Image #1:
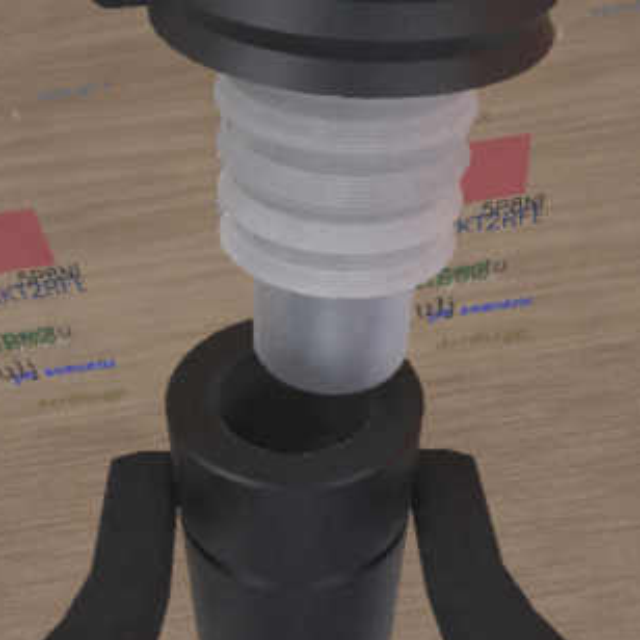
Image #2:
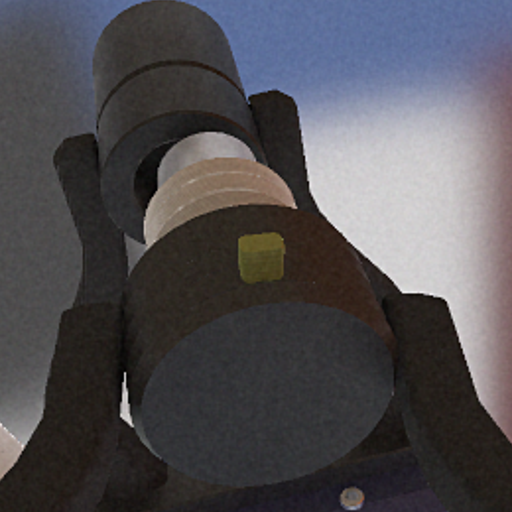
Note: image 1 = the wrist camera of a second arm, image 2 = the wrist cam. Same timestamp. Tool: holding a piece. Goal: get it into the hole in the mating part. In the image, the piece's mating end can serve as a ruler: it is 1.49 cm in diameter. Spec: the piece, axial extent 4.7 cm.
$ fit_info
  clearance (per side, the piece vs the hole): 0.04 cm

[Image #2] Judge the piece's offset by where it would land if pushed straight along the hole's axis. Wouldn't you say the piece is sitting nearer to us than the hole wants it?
Yes
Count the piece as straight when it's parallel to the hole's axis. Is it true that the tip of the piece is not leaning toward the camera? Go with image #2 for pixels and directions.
Yes
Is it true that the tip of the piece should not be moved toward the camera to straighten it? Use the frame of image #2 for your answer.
No
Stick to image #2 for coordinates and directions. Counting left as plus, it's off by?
-3.4 mm
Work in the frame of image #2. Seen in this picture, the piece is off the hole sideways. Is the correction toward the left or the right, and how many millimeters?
Toward the left, 3.4 mm
